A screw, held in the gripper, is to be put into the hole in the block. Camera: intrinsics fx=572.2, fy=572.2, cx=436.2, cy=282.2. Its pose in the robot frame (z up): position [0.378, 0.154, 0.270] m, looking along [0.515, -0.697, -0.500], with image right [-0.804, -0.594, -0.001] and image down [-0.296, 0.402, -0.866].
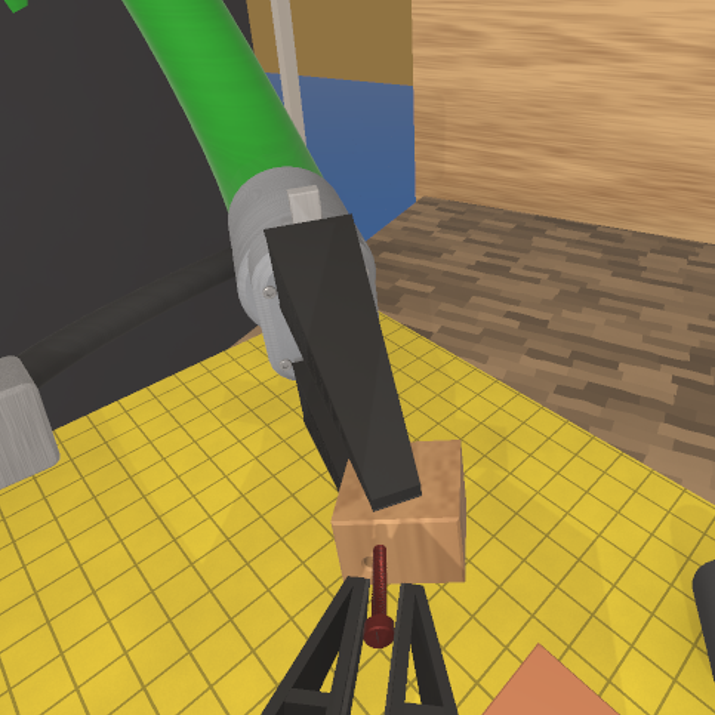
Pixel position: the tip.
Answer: (379, 549)
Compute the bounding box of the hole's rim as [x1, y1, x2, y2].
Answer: [363, 558, 379, 569]
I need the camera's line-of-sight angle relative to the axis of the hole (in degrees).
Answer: 50°
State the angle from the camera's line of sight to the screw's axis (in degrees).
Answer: 46°
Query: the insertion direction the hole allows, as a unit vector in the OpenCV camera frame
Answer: [0.05, -0.39, 0.92]
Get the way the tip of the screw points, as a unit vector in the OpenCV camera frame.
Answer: [-0.09, -0.36, 0.93]
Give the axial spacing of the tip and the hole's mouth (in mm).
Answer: 8.4 mm
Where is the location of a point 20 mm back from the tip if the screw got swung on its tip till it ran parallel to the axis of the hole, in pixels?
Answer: (364, 638)
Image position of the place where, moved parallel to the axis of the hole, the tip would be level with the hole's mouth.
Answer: (384, 519)
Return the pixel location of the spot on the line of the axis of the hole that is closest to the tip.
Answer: (366, 595)
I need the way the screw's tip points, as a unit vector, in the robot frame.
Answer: [0.66, -0.74, -0.15]
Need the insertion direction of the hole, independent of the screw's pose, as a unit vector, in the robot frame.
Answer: [0.55, -0.83, -0.13]
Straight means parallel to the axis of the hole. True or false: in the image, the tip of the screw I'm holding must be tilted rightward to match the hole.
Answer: True
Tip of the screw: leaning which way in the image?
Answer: Left
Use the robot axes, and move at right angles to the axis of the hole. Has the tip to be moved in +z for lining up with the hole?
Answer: no
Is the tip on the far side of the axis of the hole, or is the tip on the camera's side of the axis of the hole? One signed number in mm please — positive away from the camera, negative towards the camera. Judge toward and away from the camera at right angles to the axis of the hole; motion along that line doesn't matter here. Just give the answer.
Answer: -14.6
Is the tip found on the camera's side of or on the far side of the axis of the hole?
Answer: camera's side
